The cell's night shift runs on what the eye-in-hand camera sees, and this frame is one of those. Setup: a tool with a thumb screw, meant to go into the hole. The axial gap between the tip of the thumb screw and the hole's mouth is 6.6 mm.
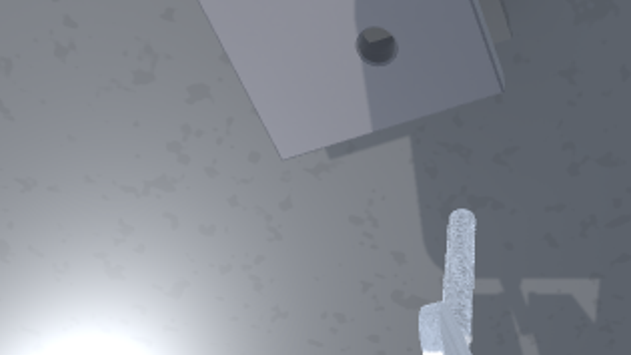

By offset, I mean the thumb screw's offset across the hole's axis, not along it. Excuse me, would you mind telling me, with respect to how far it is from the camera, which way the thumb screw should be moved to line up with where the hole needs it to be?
Nearer the camera
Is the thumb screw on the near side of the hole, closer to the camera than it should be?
No
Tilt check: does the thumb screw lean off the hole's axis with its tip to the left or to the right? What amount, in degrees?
right, 2°
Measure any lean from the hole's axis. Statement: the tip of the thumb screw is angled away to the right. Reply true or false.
true
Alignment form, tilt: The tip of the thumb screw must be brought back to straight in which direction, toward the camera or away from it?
The tip must be brought back 3° toward the camera.
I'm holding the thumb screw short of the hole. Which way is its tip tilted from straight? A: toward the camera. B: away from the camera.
B
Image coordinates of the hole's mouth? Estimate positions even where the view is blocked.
[377, 46]
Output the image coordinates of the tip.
[462, 219]
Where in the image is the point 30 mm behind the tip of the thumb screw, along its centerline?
[454, 346]
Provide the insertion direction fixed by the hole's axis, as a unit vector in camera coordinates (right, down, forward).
[-0.02, -0.65, 0.76]
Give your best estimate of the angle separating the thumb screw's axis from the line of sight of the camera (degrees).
31°
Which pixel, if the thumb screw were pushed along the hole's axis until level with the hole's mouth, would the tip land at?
[462, 195]
